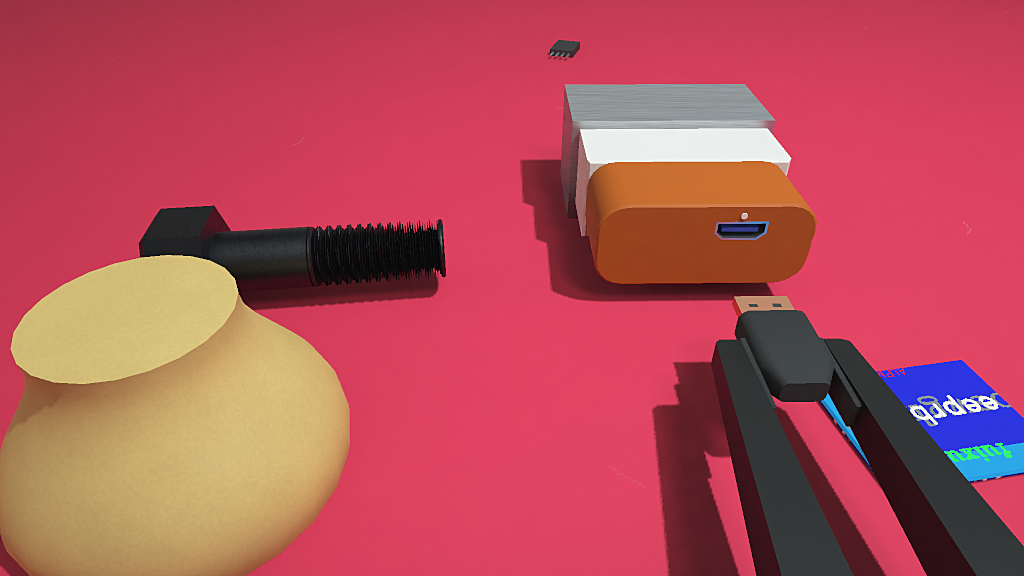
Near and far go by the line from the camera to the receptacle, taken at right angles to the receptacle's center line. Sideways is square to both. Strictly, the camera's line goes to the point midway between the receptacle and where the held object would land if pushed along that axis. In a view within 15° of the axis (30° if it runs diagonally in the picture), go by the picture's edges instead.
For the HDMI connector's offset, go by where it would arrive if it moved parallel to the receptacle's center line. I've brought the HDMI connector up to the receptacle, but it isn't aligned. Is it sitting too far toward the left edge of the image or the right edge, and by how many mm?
The left edge, 5 mm
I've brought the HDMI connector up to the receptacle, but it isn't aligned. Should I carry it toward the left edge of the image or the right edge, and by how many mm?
The right edge, 5 mm
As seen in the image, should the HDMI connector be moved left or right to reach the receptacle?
Right
